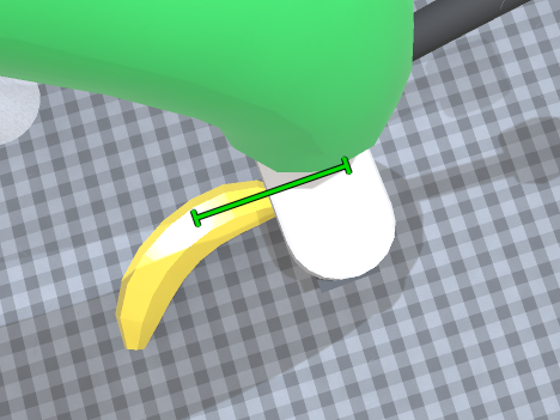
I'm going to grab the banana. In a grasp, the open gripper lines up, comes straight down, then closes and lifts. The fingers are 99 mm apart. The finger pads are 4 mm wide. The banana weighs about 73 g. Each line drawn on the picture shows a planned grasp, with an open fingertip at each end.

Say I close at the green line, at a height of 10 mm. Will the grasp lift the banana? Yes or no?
No
